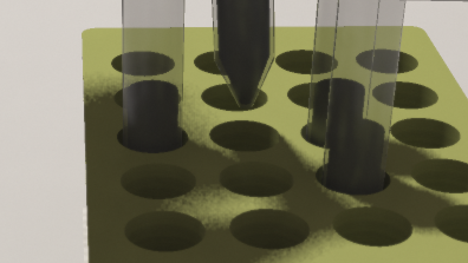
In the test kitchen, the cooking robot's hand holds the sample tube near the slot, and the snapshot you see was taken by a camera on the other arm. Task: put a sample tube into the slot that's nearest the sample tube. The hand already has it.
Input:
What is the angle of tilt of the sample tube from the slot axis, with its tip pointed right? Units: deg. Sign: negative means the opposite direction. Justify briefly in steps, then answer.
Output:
Tip at [245, 104]
20 mm back along its center line: [243, 16]
If it were straight, that would be at [250, 11]
The difference has a component of 6.7 px left
At about 5.08 px/mm, that's 6.7 / 5.08 = 1.3 mm
Its rear end leans asin(1.3 / 20) = 4° that way, so its tip points right
Answer: 4
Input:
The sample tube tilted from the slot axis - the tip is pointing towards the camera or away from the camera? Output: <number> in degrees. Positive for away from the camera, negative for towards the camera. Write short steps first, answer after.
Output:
If it were straight, the sample tube would be seen about 65° from end-on
It's seen about 59° from end-on
Its rear end leans 65 - 59 = 6° towards the camera, so its tip points away from the camera
Answer: 6
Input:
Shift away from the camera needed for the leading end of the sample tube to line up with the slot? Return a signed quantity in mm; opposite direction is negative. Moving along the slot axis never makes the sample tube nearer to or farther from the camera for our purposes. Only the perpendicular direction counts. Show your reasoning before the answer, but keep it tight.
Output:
Tip at [245, 104], slot at [244, 135]
Gap along the axis ≈ 5.9 mm
Pushed straight in, it lands at [244, 130]
Its miss has a component of 4.8 px away from the camera
Scale that way ≈ 2.11 px/mm
Offset = 4.8 / 2.11 = 2.3 mm
Answer: -2.3
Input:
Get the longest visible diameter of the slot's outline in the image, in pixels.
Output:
71 px
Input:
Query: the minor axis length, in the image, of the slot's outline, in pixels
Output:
31 px
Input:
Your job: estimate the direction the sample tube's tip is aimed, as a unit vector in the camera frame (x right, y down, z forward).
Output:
[0.04, 0.76, 0.65]
